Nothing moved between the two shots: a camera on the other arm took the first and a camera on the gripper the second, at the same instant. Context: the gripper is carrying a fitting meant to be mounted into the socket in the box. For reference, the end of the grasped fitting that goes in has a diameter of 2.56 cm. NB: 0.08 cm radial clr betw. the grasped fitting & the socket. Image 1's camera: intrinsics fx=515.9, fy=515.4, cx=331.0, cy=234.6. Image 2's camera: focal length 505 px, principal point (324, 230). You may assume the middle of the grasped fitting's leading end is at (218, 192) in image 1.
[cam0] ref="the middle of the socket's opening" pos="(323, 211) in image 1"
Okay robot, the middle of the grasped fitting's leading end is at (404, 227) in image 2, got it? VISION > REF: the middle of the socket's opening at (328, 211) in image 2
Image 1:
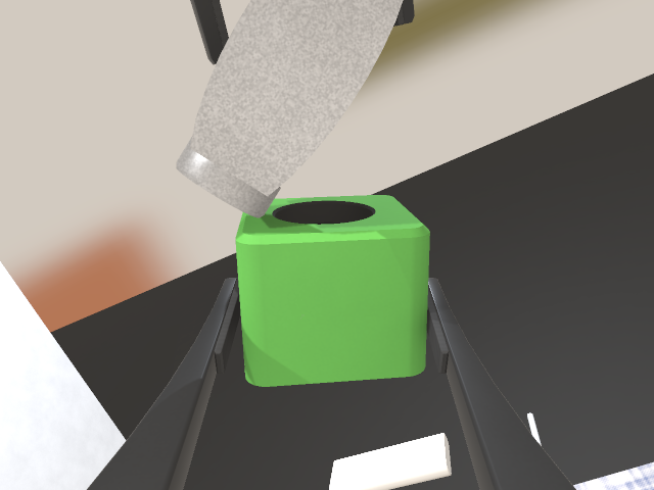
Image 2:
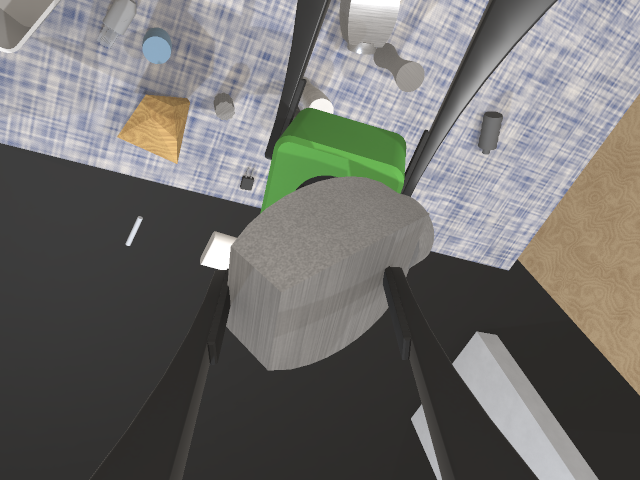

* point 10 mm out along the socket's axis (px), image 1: (323, 175)
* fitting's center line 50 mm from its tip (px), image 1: (322, 24)
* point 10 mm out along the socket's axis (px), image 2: (323, 223)
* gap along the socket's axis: 7.5 mm
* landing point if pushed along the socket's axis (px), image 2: (405, 217)
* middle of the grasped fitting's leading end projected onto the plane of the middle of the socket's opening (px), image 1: (221, 221)
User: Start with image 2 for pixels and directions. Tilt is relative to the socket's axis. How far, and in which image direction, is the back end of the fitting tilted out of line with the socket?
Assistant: 35.1° to the left
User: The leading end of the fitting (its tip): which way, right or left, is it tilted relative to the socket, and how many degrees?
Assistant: Right, 35.1°
